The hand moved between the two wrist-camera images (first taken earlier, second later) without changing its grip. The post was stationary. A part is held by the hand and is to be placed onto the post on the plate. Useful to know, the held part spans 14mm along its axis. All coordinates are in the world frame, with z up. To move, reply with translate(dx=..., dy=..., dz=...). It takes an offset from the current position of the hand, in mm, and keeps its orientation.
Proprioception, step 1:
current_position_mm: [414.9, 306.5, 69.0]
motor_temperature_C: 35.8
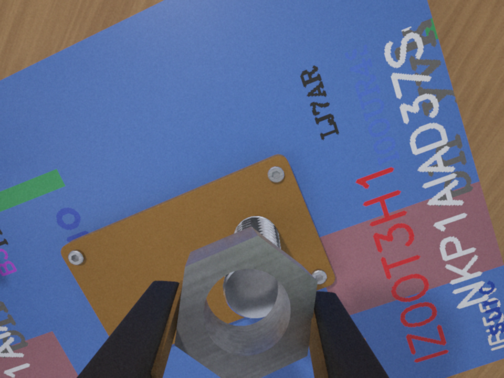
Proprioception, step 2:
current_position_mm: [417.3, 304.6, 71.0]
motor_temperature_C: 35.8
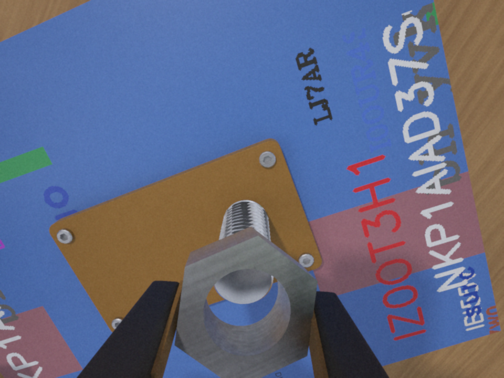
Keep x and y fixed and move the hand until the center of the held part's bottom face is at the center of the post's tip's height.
translate(dx=0.0, dy=0.0, dz=-6.5)

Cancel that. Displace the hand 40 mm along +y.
translate(dx=0.0, dy=40.0, dz=0.0)
